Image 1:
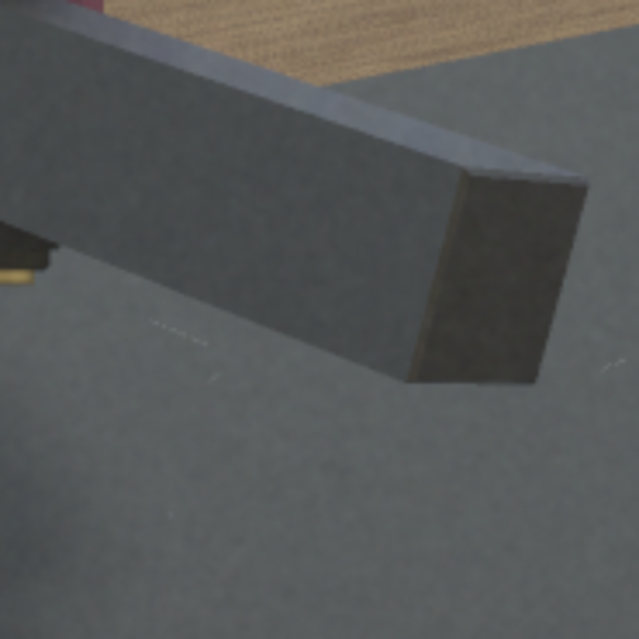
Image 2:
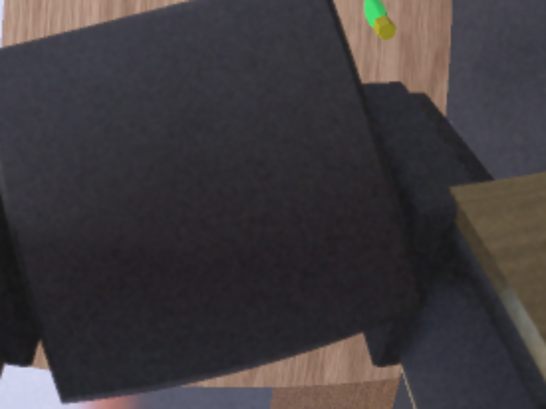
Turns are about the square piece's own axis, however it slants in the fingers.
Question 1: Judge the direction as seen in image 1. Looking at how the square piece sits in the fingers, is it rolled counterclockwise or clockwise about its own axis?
Clockwise
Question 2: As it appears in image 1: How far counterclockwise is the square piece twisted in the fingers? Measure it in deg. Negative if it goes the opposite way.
-15
